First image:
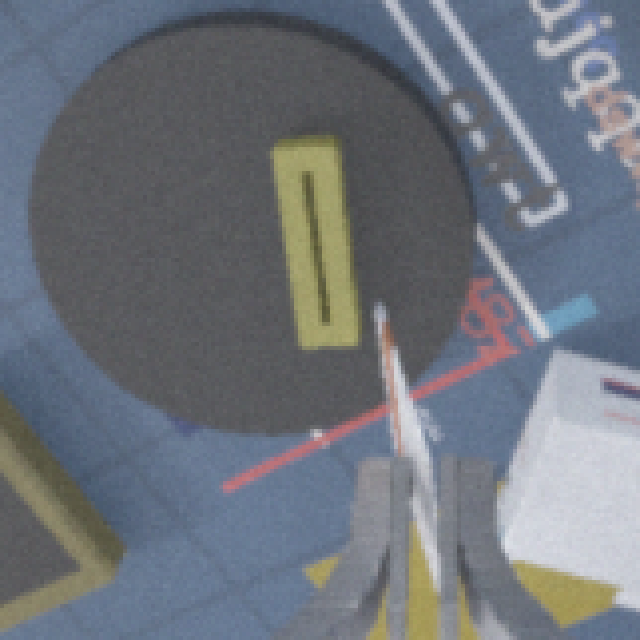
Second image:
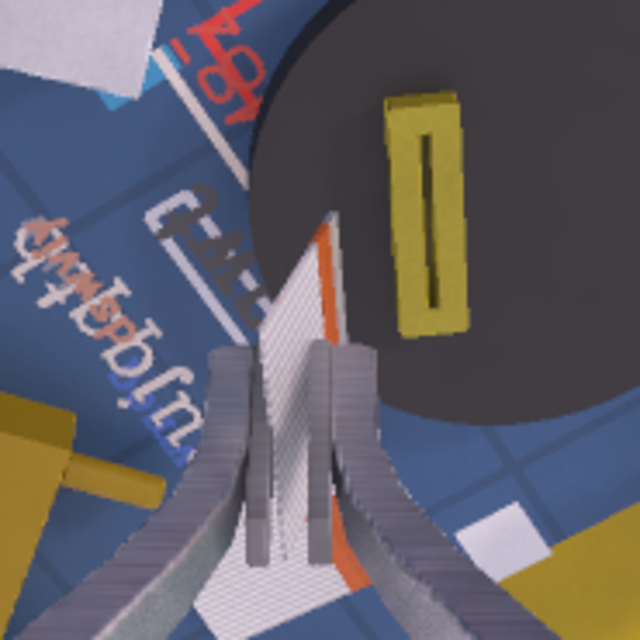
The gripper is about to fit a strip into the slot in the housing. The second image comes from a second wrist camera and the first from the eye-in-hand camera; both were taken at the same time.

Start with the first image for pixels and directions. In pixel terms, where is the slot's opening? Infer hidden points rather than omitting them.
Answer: (316, 250)
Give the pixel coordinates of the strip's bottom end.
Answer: (388, 381)
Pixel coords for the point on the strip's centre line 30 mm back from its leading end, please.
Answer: (434, 530)
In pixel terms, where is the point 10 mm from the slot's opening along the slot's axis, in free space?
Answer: (306, 280)
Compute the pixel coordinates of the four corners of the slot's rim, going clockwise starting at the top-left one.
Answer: (302, 173), (310, 172), (330, 323), (322, 324)
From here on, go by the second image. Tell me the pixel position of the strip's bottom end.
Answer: (341, 315)
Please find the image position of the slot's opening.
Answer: (429, 224)
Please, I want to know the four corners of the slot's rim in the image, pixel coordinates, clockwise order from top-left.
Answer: (419, 135), (430, 134), (438, 308), (428, 309)
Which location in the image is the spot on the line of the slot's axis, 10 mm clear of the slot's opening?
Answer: (439, 258)
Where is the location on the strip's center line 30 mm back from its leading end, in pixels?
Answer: (280, 433)
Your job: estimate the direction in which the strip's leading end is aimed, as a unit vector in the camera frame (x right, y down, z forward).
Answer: [0.21, -0.39, 0.90]
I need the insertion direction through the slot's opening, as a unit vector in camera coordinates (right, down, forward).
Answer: [-0.07, -0.48, 0.87]
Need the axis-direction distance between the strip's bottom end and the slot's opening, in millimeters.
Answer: 31.4 mm
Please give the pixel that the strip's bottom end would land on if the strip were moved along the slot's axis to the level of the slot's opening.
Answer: (323, 200)
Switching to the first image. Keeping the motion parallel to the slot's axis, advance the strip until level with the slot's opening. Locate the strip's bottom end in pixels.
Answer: (409, 275)
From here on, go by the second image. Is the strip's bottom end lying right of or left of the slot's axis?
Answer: Left
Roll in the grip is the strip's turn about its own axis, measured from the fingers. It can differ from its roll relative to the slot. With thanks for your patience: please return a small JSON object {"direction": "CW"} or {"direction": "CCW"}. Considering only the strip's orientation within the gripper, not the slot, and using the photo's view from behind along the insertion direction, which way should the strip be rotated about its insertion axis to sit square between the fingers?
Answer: {"direction": "CW"}
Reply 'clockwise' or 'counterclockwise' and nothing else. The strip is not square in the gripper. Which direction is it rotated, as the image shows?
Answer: counterclockwise
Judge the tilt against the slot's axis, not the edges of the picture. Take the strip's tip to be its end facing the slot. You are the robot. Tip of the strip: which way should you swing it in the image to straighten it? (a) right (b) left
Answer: b
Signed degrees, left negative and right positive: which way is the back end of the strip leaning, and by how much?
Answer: -15°
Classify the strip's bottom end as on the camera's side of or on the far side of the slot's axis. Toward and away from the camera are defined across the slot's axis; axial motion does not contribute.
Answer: Camera's side
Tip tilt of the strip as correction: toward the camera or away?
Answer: As correction, the tip should be tilted 9° toward the camera.
